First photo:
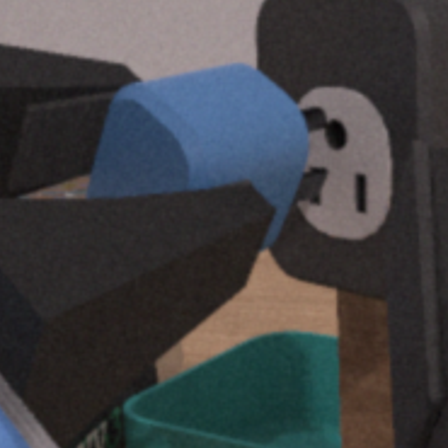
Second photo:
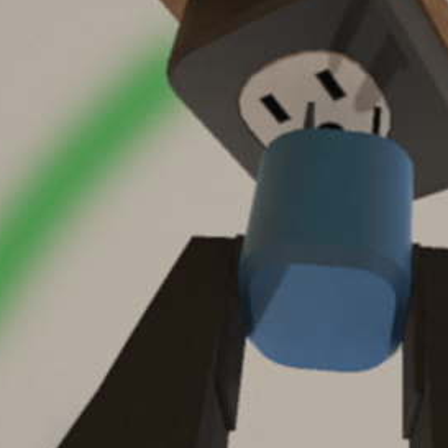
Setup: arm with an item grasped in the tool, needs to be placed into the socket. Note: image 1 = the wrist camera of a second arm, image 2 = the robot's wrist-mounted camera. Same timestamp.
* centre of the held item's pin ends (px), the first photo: [310, 141]
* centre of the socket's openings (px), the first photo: [336, 164]
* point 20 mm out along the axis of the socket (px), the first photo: [262, 180]
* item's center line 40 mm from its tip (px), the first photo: [158, 183]
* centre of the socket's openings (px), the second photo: [315, 114]
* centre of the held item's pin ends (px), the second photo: [343, 134]
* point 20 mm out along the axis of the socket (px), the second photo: [311, 185]
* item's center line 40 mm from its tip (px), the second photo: [324, 296]
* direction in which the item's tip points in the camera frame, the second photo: [0.06, -0.83, 0.55]
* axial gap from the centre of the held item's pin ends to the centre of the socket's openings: 3 mm
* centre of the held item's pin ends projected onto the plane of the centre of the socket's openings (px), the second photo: [343, 122]
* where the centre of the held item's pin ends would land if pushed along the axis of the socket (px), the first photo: [322, 139]

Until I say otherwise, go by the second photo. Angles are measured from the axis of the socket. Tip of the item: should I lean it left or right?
Left.

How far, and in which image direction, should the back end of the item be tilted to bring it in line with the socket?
4° to the right

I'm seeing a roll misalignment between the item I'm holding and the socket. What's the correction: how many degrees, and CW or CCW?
30° CCW

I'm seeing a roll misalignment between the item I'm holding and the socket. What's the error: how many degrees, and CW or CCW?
30° CW

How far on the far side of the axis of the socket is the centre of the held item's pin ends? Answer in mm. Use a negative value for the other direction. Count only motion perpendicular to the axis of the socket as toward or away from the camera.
2

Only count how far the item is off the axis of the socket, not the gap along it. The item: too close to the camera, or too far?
Too far

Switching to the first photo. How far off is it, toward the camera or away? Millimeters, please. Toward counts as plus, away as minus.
-3 mm

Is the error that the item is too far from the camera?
Yes
